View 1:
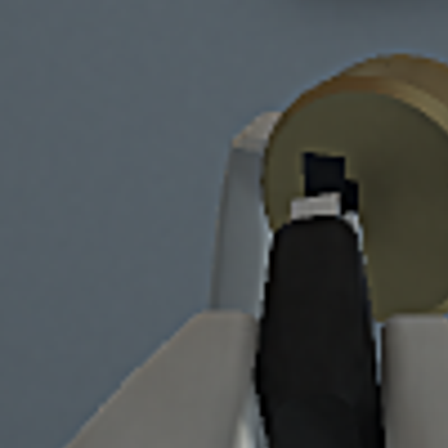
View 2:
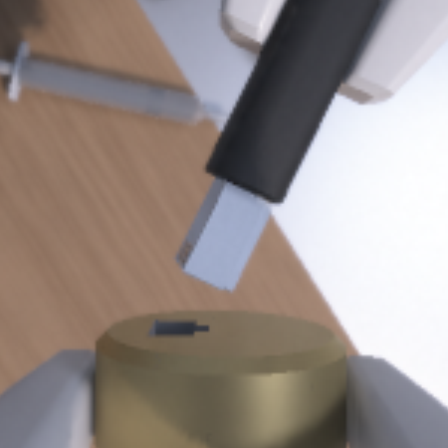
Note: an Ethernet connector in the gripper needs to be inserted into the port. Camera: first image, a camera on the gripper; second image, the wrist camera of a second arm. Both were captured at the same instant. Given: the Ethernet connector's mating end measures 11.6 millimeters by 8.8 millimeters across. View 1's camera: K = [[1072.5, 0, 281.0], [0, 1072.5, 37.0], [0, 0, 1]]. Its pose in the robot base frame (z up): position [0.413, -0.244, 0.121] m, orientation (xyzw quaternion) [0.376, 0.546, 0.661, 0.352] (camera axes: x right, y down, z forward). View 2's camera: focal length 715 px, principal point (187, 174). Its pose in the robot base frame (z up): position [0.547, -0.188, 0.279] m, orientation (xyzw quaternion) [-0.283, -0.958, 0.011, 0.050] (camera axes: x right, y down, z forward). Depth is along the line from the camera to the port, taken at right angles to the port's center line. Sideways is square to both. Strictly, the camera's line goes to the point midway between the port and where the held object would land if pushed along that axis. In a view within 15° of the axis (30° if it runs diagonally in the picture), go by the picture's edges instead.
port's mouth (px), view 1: (324, 192)
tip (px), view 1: (321, 234)
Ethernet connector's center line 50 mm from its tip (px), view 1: (320, 424)
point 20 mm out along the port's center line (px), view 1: (260, 240)
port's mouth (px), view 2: (173, 327)
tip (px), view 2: (197, 274)
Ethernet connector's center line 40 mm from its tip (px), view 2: (310, 43)
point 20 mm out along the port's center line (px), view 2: (174, 201)
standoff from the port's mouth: 9 mm
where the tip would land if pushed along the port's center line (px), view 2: (196, 331)
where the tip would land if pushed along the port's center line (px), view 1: (347, 213)
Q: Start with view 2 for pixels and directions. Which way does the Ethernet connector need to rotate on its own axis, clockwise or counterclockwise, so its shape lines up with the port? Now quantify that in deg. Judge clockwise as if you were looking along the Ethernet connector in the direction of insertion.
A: clockwise, 11°
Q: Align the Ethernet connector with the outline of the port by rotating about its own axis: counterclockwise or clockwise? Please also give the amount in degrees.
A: clockwise, 11°
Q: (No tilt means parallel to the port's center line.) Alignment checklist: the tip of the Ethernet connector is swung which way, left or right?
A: left
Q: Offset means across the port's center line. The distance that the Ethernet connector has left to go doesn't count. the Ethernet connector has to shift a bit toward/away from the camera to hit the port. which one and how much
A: away, 3 mm
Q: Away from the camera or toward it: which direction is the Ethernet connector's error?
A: Toward the camera.
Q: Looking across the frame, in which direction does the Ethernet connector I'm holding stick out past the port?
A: To the right.
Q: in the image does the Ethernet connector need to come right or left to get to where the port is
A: left
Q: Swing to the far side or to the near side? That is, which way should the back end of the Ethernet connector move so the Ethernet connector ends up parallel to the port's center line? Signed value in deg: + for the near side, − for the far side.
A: 1
